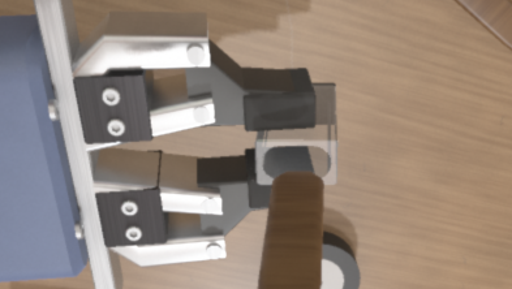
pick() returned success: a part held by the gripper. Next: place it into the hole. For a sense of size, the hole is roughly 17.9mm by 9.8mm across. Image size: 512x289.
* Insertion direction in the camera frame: [0.03, -0.59, 0.81]
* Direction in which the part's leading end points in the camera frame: [0.04, -0.58, 0.81]
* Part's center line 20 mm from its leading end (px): (295, 219)
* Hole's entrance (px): (296, 163)

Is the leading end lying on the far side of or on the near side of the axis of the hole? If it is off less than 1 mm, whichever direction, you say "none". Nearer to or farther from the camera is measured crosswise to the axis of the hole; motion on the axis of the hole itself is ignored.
Near side

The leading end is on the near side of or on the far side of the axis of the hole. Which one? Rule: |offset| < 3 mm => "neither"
Near side
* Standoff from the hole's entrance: 13.3 mm
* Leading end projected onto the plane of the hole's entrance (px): (300, 150)
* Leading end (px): (298, 175)
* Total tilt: 1 degree
